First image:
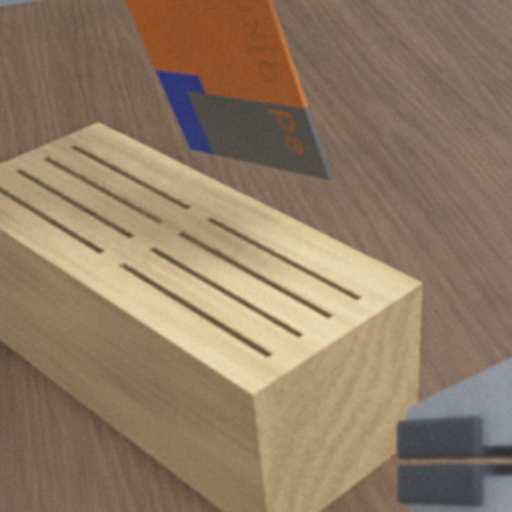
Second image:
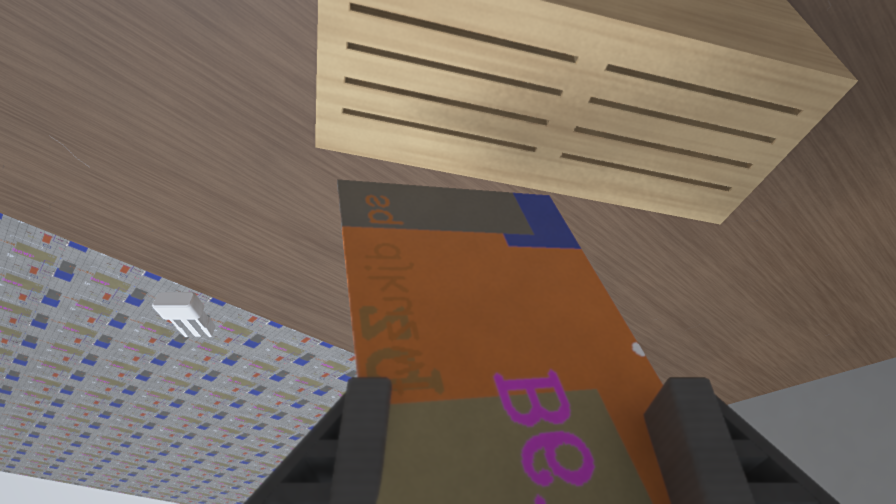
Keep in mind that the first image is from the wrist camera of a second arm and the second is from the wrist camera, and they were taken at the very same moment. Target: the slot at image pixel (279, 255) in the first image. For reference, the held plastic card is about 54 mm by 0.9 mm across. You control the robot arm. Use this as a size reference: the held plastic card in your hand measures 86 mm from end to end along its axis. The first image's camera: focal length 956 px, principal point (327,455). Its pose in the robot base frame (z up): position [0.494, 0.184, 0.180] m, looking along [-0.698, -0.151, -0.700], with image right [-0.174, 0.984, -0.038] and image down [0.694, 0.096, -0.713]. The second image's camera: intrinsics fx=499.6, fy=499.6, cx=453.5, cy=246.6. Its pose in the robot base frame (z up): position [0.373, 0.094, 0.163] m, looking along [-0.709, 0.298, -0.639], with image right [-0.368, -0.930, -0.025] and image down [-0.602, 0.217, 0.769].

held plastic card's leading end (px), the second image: (450,188)
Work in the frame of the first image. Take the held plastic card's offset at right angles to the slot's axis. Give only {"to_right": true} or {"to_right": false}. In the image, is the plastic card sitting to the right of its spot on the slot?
{"to_right": false}
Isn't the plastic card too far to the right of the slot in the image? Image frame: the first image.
No
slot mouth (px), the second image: (442,131)
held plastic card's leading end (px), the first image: (255,163)
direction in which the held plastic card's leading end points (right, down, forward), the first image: [0.31, 0.71, 0.64]
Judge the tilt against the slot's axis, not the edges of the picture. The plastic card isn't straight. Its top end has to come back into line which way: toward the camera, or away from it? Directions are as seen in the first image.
toward
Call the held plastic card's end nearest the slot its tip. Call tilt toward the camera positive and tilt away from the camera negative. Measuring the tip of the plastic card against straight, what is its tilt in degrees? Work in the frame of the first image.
+4°
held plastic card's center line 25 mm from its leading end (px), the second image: (477,260)
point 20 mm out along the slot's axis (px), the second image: (439,180)
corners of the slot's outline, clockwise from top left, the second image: (345,108), (535,147), (533,152), (344,114)
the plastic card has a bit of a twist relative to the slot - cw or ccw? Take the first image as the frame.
cw
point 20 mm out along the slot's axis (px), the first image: (272,182)
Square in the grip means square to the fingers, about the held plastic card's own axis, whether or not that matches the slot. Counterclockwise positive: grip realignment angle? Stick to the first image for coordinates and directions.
+15°
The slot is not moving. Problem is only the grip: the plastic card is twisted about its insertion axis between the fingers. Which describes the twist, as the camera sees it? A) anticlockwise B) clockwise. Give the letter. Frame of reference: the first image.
B
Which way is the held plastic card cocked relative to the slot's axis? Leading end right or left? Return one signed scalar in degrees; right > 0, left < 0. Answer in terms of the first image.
15
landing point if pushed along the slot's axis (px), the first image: (264,256)
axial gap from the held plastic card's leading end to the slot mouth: 25 mm
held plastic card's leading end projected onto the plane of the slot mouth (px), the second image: (453,125)
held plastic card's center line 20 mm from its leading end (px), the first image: (223,80)
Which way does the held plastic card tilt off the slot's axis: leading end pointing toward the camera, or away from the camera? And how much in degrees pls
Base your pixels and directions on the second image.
away, 7 degrees
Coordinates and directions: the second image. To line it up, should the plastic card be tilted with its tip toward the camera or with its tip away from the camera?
Tilt it 7° with its tip toward the camera.
